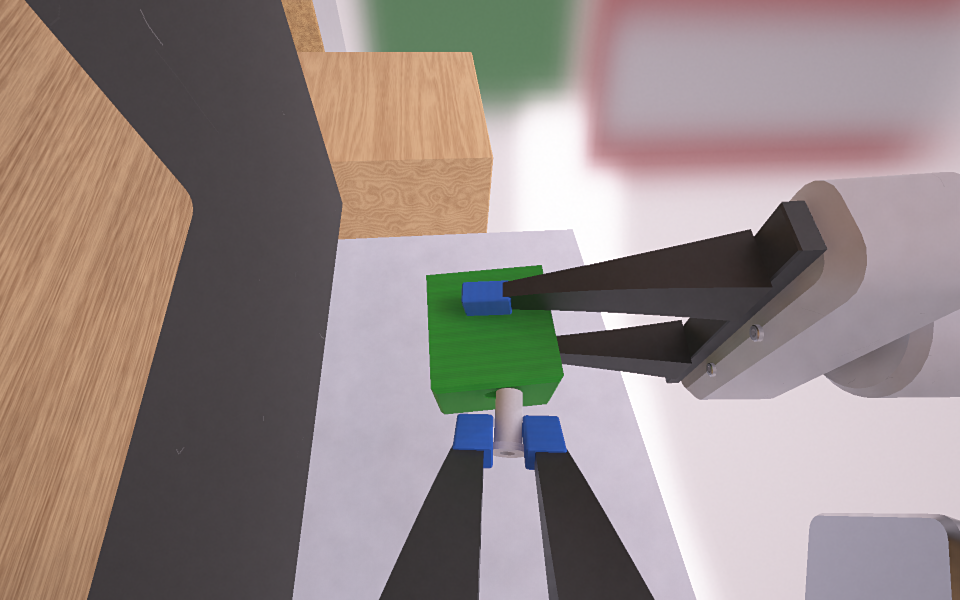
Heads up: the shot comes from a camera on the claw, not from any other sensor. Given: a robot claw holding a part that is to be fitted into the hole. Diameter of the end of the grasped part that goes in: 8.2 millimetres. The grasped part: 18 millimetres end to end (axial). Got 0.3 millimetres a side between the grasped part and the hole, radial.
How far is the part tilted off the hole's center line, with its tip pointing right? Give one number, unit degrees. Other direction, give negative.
9
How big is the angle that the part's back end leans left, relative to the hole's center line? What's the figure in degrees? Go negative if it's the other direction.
9
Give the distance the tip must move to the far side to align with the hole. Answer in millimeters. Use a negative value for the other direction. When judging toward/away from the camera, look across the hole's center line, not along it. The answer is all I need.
4
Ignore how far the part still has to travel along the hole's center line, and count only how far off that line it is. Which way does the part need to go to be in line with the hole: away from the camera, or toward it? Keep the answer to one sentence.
It needs to go away from the camera.
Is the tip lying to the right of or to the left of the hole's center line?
Right
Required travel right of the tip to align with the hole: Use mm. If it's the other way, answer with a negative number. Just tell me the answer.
-4
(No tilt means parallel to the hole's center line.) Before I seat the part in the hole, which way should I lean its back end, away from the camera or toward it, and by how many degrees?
Away from the camera, by 6 degrees.
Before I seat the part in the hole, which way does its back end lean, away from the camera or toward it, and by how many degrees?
Toward the camera, by 6 degrees.
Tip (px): (509, 393)
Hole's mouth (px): (498, 394)
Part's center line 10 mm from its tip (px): (508, 425)
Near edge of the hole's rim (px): (497, 391)
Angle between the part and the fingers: 37°
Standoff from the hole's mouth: 1 mm
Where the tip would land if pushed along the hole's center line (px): (508, 390)
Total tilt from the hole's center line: 11°
